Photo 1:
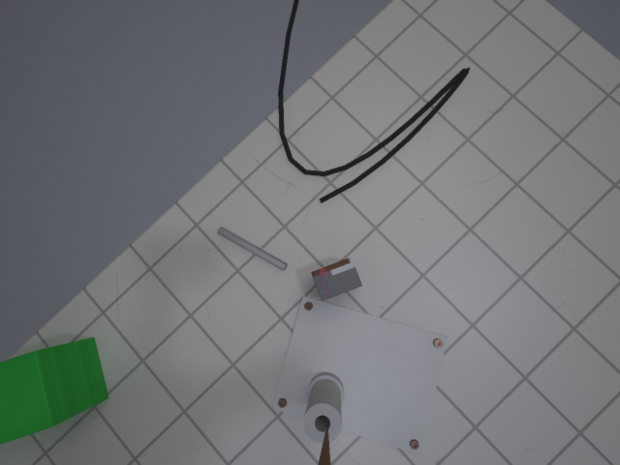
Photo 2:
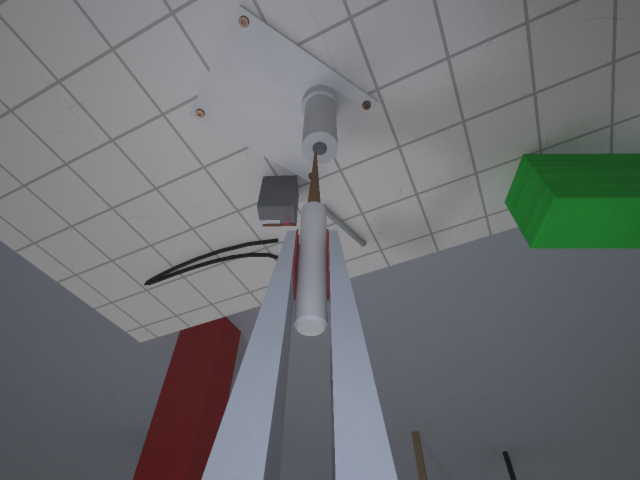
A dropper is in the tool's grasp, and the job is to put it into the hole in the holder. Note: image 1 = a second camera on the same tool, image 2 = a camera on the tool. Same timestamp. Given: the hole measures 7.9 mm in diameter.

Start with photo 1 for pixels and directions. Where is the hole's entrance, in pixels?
[322, 423]

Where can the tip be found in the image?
[327, 429]

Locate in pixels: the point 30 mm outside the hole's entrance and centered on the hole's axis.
[319, 449]

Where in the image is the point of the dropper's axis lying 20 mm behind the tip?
[325, 447]

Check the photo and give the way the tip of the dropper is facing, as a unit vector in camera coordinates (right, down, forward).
[0.07, 0.13, 0.99]

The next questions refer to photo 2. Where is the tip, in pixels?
[315, 153]

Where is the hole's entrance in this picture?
[319, 148]

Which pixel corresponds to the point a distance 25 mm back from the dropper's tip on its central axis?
[314, 180]

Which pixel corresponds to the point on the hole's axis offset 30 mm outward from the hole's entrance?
[319, 180]

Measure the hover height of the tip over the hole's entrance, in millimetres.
6.8

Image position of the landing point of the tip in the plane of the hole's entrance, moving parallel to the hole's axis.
[315, 146]

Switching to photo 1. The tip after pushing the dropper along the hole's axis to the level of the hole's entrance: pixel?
[327, 424]

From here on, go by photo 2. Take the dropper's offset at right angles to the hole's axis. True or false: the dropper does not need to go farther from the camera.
False
